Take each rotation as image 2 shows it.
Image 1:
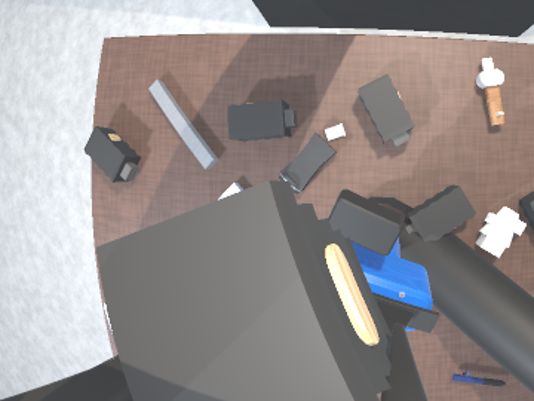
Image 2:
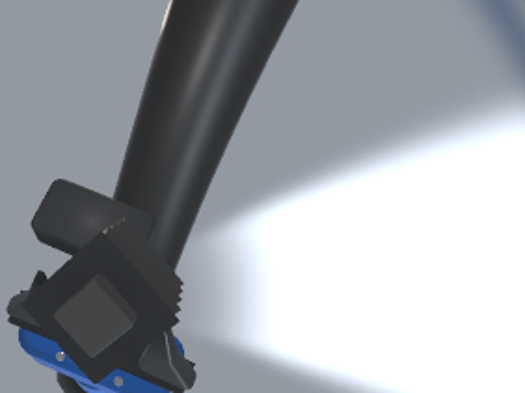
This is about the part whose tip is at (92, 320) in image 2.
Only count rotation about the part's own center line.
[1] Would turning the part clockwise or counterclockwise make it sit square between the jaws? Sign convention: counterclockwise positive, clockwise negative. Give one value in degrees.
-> 27.6
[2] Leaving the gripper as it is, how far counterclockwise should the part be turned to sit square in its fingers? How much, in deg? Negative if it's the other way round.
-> 27.6
